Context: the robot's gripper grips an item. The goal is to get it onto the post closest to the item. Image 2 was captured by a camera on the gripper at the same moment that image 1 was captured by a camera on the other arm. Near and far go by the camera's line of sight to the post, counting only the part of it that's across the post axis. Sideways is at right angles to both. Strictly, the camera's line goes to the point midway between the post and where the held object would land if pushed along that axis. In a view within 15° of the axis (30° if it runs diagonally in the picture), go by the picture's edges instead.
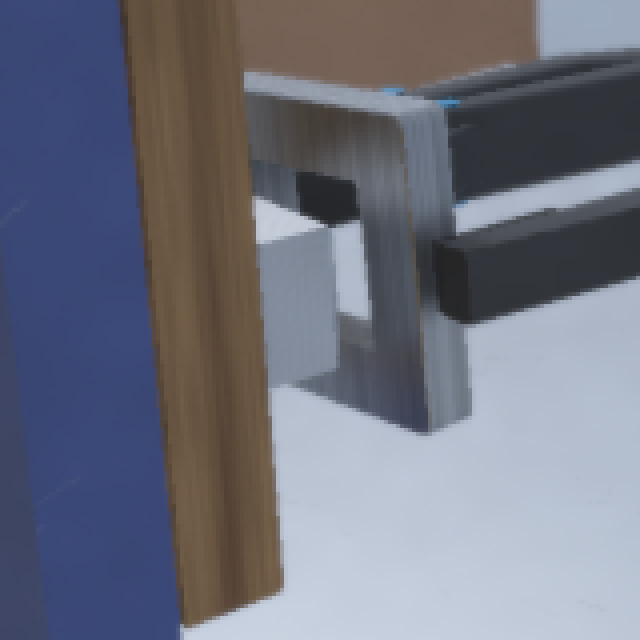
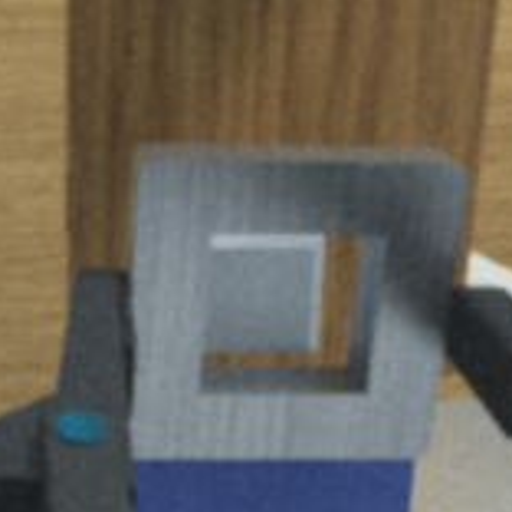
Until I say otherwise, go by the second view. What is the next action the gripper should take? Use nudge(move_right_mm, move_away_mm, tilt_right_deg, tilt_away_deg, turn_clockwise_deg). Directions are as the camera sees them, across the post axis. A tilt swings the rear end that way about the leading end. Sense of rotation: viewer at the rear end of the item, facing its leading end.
nudge(-2.6, 1.2, -5, -1, -3)
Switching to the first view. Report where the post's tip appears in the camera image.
(304, 275)
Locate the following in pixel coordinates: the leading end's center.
(310, 252)
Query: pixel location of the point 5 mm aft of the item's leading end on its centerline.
(339, 242)
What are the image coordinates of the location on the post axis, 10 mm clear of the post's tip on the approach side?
(366, 257)
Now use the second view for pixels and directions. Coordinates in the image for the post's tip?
(256, 297)
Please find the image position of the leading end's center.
(274, 292)
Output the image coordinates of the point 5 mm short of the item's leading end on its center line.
(285, 308)
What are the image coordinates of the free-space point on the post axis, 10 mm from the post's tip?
(270, 333)
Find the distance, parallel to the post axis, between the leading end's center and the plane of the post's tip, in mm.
2.4 mm
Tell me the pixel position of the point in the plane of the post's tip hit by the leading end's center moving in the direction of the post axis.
(271, 284)
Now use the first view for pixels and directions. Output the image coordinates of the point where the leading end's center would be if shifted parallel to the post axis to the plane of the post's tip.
(295, 256)
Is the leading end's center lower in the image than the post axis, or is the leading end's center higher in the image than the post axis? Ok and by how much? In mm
Higher, 2.7 mm
